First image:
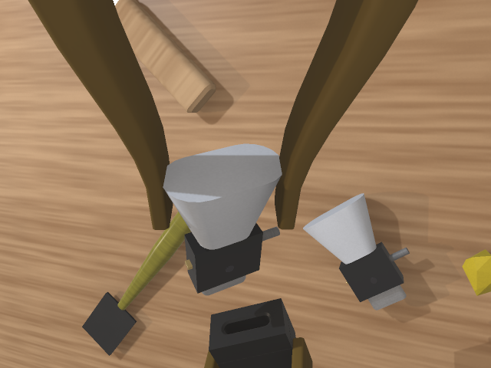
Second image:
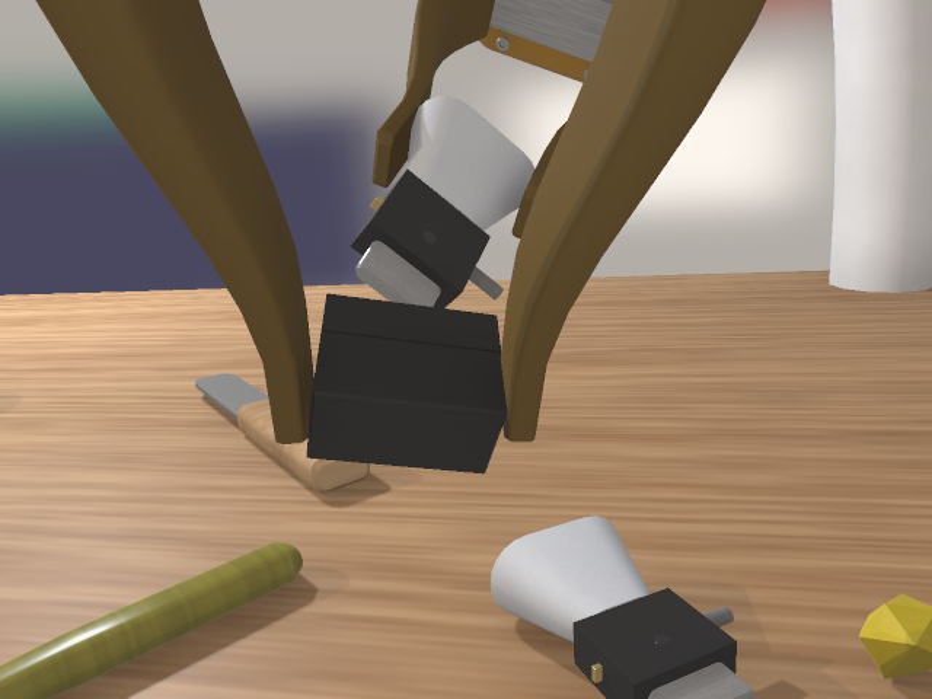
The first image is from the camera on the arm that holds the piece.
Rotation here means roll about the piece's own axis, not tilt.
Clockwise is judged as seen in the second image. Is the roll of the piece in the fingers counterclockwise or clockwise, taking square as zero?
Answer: clockwise
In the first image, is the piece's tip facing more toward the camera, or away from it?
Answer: away
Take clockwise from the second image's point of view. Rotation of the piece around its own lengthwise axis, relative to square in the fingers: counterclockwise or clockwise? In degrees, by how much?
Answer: clockwise, 24 degrees
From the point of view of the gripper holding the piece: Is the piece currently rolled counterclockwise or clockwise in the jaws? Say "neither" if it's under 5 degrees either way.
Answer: counterclockwise
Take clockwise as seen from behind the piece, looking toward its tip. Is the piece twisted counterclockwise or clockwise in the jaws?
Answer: counterclockwise
